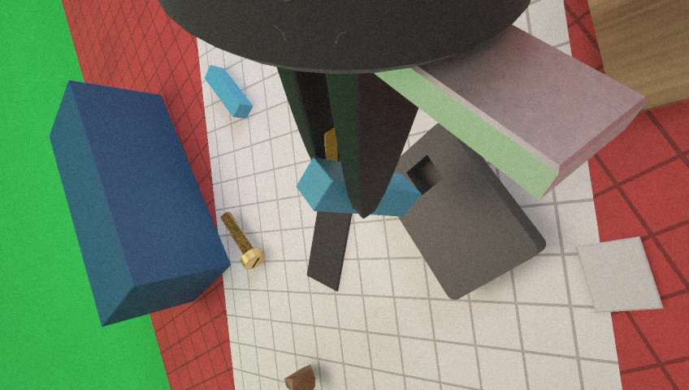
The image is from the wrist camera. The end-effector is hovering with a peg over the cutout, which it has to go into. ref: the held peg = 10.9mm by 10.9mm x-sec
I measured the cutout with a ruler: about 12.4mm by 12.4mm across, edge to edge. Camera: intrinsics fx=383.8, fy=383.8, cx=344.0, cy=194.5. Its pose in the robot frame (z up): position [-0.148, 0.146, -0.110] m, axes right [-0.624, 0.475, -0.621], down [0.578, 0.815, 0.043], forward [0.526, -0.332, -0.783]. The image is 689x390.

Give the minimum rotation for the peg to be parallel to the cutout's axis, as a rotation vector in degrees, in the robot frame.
[-8, 0, 0]

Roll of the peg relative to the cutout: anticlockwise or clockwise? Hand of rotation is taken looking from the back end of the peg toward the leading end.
Anticlockwise

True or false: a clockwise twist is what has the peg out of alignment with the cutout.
False

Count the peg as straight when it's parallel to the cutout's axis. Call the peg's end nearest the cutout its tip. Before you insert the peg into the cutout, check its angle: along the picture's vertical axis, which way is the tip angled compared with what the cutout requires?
Down

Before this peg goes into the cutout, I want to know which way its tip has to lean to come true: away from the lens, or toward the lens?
Away from the lens

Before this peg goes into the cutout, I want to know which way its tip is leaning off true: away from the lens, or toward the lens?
Toward the lens

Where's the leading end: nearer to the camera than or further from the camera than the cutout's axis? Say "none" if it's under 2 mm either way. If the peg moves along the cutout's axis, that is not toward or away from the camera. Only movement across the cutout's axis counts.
Nearer

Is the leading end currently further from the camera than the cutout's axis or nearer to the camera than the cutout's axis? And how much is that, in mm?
Nearer, 4.4 mm

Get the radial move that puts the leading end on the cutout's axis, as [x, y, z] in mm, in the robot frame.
[-0.6, -8.8, 0.0]

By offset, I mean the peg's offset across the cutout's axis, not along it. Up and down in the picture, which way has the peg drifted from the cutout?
Down

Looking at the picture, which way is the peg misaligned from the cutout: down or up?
Down

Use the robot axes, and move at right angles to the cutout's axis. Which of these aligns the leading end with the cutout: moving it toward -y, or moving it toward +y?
-y

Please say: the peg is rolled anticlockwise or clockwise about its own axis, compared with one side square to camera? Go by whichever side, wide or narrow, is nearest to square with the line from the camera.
Clockwise
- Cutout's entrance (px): (424, 175)
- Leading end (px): (403, 195)
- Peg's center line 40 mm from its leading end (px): (325, 185)
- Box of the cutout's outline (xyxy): [406, 154, 443, 195]
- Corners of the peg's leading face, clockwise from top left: (402, 174), (421, 193), (404, 216), (386, 197)
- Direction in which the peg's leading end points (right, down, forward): [0.68, 0.08, 0.73]
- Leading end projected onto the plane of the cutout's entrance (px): (434, 192)
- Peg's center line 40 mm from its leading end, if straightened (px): (332, 202)
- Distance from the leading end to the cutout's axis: 8.8 mm
